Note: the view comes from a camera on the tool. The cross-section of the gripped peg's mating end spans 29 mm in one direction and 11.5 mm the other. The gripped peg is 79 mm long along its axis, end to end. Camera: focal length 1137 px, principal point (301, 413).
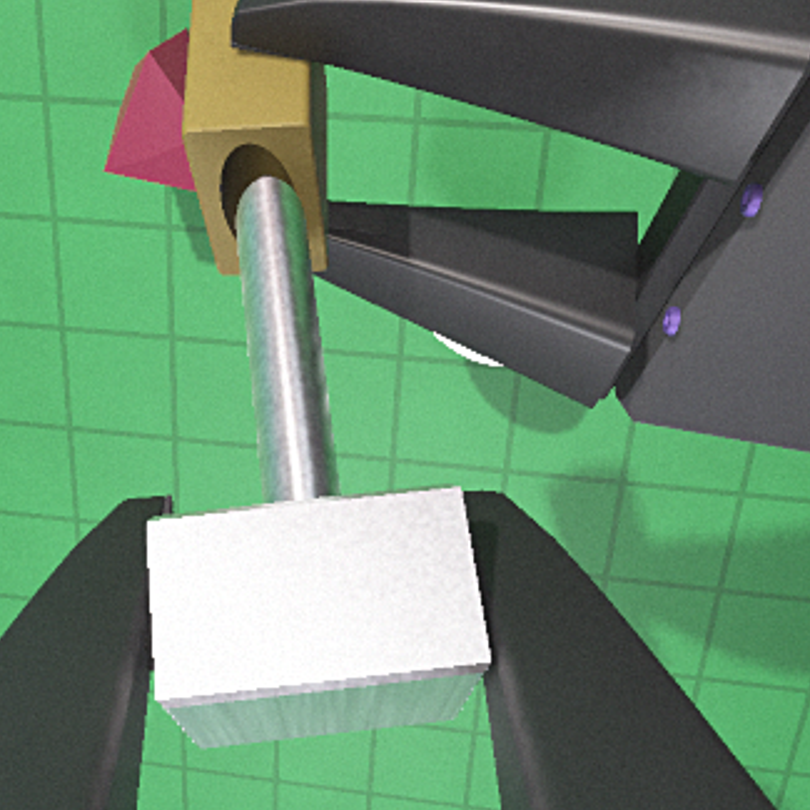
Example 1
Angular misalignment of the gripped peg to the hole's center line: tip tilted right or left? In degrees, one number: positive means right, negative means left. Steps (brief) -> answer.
Tip at (270, 223)
50 mm back along its center line: (303, 511)
If it were straight, that would be at (263, 500)
The difference has a component of 41.4 px right
At about 6.92 px/mm, that's 41.4 / 6.92 = 6.0 mm
Its tail end leans asin(6.0 / 50) = 7° that way, so its tip points left
Answer: -7

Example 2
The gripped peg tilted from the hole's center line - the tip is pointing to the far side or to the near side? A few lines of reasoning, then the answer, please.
If it were straight, the gripped peg would be seen about 51° from end-on
It's seen about 57° from end-on
Its tail end leans 57 - 51 = 6° to the far side, so its tip points to the near side
Answer: Near side

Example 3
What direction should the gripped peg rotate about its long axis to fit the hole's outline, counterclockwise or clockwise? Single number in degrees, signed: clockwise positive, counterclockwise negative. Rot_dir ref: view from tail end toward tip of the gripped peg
-4

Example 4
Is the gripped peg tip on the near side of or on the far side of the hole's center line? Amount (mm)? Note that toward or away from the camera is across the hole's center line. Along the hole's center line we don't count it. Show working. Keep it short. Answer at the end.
Tip at (270, 223), hole at (260, 207)
Gap along the axis ≈ 1.8 mm
Pushed straight in, it lands at (271, 214)
Its miss has a component of 6.8 px to the far side
Scale that way ≈ 3.93 px/mm
Offset = 6.8 / 3.93 = 1.7 mm
Answer: 1.7 mm to the far side

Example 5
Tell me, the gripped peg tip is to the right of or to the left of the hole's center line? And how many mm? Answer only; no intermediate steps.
1.8 mm right

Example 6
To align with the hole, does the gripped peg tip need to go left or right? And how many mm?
1.8 mm left

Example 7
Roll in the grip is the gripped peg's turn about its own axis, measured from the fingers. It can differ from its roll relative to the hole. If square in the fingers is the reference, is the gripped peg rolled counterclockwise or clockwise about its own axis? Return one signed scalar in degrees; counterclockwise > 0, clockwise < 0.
1

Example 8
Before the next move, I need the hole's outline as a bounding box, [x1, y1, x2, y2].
[219, 144, 299, 261]

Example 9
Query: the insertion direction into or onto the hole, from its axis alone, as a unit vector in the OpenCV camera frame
[0.01, -0.87, 0.49]

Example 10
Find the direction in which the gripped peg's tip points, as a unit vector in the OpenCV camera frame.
[-0.11, -0.91, 0.40]
